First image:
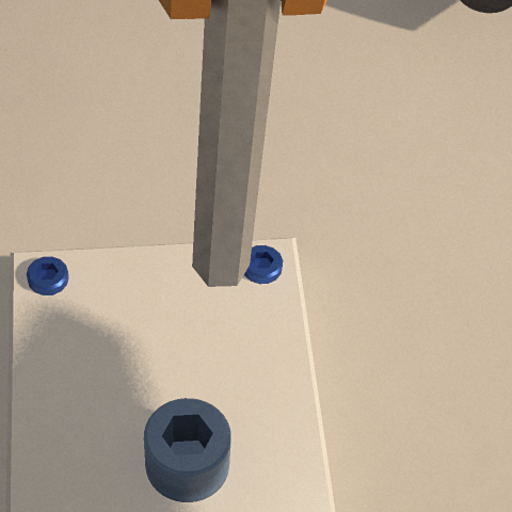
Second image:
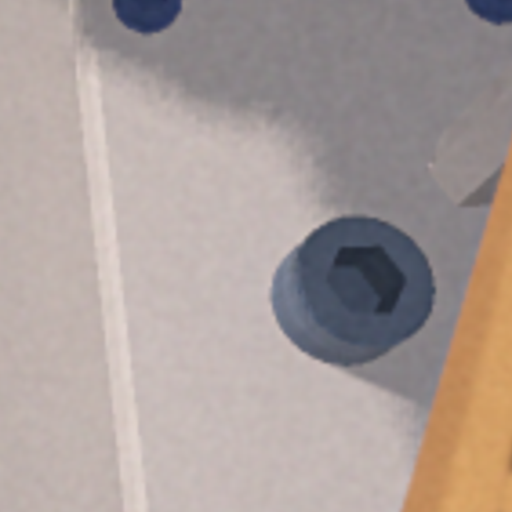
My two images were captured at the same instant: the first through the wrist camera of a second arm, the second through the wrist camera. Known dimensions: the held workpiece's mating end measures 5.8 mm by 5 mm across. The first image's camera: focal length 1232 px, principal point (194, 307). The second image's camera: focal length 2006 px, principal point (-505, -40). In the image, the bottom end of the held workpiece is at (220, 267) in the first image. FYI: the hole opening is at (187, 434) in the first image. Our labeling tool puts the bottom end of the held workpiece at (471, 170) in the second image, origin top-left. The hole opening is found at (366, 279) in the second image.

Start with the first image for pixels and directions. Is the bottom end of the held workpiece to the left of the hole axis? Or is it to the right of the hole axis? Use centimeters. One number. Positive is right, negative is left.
0.3
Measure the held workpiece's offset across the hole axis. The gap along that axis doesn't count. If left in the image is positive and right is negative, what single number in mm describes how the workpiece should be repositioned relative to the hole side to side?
+3 mm
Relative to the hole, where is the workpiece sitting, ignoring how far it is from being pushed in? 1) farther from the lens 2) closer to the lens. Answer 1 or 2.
1
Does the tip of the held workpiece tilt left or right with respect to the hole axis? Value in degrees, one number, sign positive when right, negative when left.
-1
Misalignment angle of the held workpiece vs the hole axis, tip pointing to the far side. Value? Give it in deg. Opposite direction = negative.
1
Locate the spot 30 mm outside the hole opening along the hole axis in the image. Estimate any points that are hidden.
(187, 296)
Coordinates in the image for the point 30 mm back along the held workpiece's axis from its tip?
(238, 52)
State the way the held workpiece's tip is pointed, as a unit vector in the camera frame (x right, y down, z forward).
[-0.03, 0.55, 0.84]
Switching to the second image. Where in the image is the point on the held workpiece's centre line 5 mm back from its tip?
(497, 146)
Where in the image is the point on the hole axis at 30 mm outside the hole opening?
(502, 174)
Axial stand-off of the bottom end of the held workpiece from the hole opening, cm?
3.4 cm
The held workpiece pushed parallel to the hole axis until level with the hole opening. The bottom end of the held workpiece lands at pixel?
(324, 289)
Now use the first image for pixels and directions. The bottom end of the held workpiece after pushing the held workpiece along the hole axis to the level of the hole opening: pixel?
(214, 427)
